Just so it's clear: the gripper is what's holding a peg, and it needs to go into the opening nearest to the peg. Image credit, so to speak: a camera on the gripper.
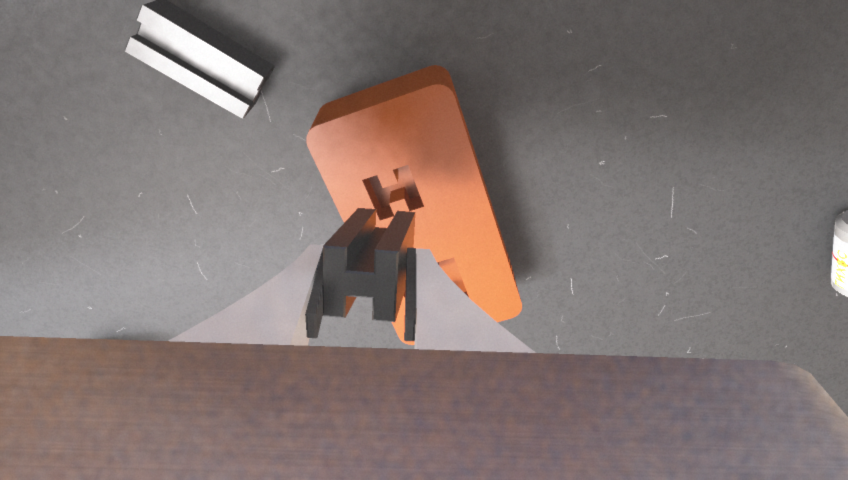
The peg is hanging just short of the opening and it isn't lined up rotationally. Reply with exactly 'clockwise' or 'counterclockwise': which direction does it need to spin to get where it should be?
counterclockwise
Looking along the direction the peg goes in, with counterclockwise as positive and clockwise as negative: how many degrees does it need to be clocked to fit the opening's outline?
22°
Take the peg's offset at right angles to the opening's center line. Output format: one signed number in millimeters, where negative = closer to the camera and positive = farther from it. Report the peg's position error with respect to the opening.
-3
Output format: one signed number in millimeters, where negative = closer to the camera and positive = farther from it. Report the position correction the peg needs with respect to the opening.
3
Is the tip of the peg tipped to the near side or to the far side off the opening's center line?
Far side
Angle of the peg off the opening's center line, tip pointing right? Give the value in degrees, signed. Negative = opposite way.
7
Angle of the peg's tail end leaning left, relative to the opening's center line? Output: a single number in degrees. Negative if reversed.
7
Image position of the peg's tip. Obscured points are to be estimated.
[385, 237]
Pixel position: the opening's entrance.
[393, 193]
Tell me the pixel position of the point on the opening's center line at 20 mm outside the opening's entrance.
[391, 221]
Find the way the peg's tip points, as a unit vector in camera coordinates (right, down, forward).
[0.08, -0.26, 0.96]
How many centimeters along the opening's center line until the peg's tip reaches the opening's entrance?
3.6 cm
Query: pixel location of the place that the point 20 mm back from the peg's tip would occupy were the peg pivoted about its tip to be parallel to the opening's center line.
[382, 276]
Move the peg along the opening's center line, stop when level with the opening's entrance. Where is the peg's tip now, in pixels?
[390, 184]
